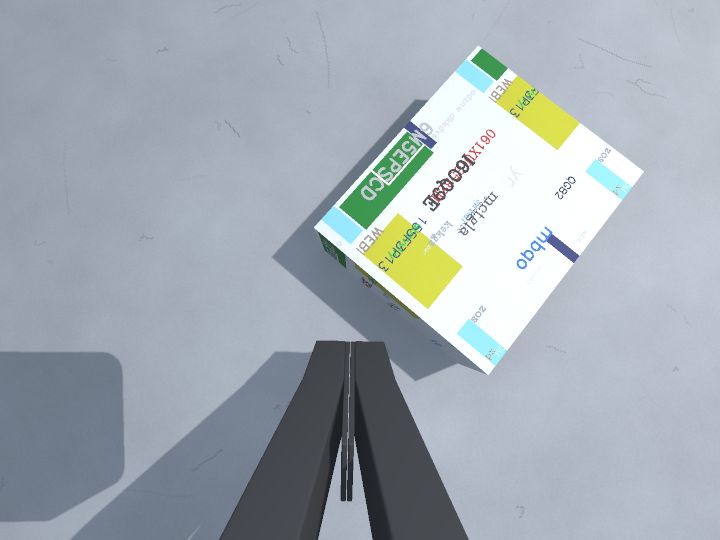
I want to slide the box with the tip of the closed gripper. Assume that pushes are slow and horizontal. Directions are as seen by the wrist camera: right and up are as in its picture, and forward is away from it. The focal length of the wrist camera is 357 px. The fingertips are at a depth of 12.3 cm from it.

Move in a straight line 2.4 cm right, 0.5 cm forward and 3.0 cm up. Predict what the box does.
It slides along with almost no turn.

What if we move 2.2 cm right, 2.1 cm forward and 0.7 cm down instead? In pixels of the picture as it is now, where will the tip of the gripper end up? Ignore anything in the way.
(406, 368)

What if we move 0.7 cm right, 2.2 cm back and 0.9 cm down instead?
(372, 416)
